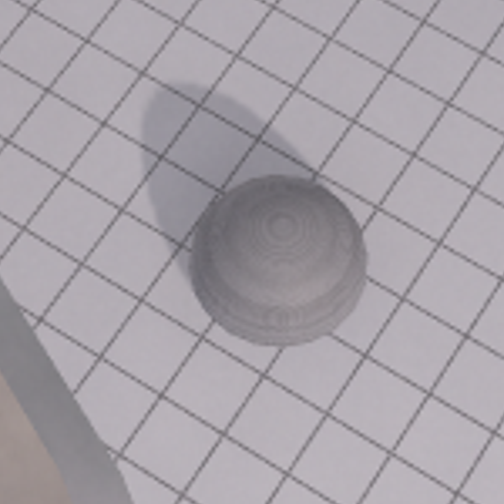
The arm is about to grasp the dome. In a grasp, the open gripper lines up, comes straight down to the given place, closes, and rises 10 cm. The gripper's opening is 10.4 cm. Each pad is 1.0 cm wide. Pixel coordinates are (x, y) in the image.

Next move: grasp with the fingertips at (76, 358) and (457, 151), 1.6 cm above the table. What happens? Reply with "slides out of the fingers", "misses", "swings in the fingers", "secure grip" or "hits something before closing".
slides out of the fingers
